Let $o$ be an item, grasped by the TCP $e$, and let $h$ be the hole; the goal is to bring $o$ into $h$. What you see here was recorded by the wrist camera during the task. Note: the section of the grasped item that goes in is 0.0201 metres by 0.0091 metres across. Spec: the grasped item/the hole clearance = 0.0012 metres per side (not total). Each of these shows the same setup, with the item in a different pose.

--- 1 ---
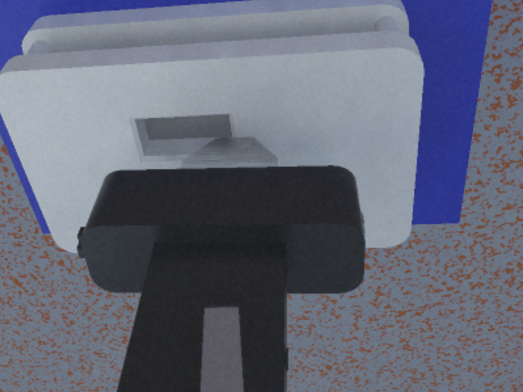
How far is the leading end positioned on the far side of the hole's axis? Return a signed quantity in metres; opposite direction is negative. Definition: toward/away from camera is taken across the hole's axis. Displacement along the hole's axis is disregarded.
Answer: -0.003

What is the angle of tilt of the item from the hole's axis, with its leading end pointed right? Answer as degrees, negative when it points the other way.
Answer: +1

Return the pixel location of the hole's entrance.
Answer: (184, 138)

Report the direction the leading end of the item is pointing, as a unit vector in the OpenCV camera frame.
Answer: [0.08, -0.55, 0.83]

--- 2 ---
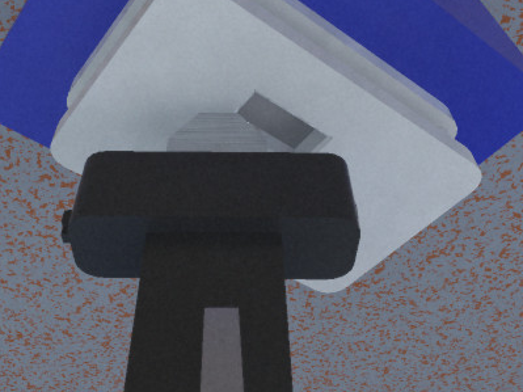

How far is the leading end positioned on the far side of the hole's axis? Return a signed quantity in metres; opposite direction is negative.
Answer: -0.010

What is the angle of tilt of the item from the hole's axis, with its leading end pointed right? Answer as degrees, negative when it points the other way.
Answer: +2

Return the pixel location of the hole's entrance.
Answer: (277, 132)

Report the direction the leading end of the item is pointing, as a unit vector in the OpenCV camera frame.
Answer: [0.01, -0.64, 0.77]

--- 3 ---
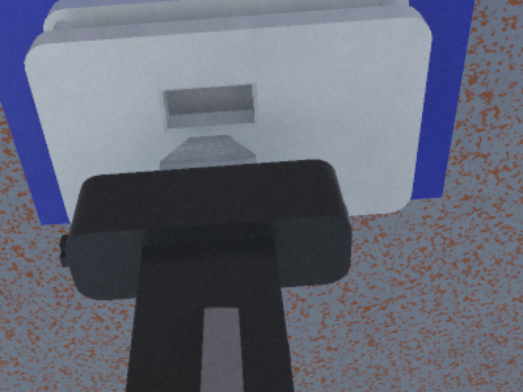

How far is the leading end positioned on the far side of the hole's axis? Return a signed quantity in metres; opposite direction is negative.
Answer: -0.001

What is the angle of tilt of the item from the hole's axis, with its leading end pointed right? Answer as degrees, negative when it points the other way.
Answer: 0

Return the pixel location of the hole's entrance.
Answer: (209, 109)

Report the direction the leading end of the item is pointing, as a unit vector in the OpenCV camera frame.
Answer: [-0.03, -0.56, 0.83]

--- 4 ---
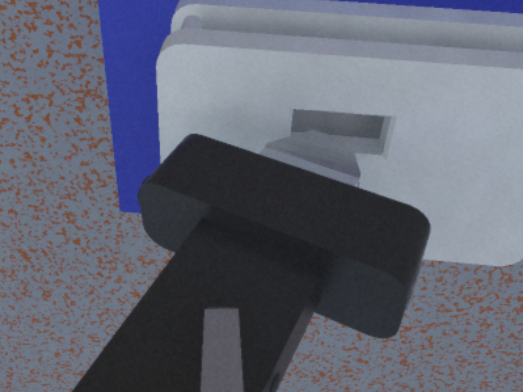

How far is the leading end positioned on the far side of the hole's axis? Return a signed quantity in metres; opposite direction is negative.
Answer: -0.005

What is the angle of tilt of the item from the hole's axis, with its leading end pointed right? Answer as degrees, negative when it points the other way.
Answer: +22

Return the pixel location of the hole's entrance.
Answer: (338, 135)

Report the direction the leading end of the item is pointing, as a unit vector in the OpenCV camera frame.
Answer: [0.46, -0.54, 0.70]

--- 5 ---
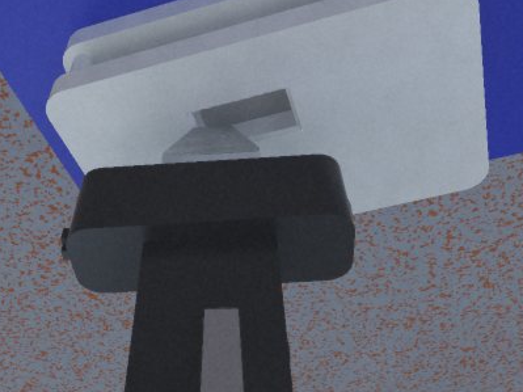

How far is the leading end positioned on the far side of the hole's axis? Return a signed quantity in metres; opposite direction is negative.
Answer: -0.001

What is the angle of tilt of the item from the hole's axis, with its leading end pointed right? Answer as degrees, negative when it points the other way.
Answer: 0

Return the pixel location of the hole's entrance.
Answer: (245, 121)

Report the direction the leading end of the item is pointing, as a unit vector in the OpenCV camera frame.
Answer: [-0.02, -0.59, 0.81]

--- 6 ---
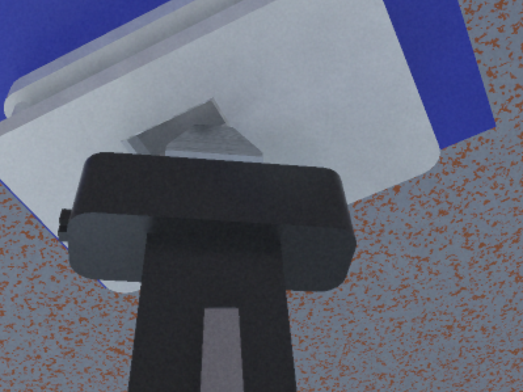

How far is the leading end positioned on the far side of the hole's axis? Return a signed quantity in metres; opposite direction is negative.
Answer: -0.004

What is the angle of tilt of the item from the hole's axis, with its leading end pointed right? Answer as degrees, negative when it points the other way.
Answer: +3

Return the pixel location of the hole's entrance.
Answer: (180, 140)

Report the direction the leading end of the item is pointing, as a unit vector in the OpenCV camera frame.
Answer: [-0.02, -0.59, 0.81]
